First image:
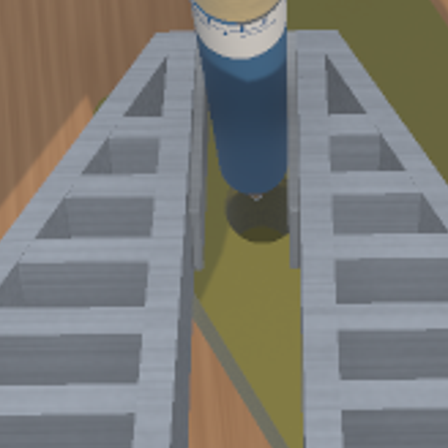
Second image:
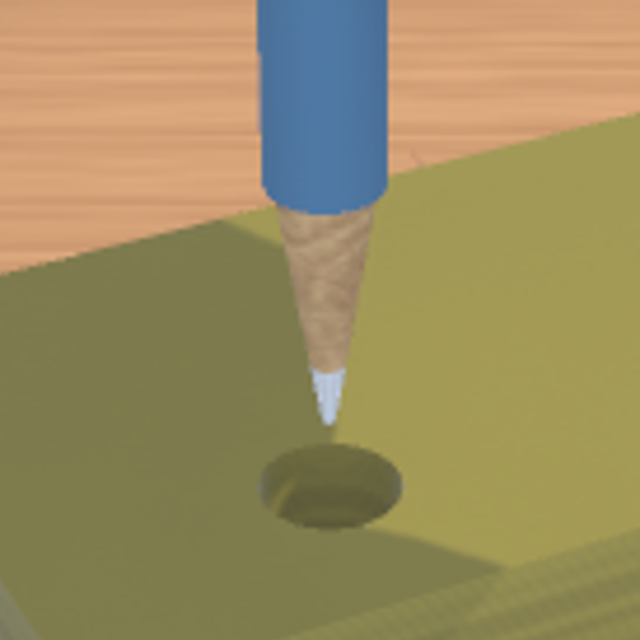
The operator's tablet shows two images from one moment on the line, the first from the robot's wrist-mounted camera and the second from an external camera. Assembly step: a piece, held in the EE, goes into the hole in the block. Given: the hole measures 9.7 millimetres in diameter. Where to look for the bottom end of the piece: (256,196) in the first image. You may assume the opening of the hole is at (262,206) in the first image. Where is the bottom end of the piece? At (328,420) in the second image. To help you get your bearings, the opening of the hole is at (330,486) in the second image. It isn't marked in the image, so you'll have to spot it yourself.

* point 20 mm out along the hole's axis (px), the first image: (263,170)
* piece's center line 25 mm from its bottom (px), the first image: (252,146)
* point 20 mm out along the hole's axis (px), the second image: (329,230)
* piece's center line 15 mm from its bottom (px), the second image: (326,227)
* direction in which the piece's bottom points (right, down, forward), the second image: [-0.01, 0.79, 0.61]
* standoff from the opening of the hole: 6 mm
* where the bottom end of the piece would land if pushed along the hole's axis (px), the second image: (329,492)
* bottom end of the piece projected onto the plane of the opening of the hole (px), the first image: (256,206)
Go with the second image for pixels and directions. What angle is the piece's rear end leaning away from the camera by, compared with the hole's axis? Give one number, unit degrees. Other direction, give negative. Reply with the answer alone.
-1.2
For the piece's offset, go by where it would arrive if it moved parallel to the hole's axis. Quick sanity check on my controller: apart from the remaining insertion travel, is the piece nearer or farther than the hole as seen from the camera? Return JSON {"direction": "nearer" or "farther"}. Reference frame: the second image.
{"direction": "nearer"}
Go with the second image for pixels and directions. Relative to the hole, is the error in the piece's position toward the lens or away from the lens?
Toward the lens
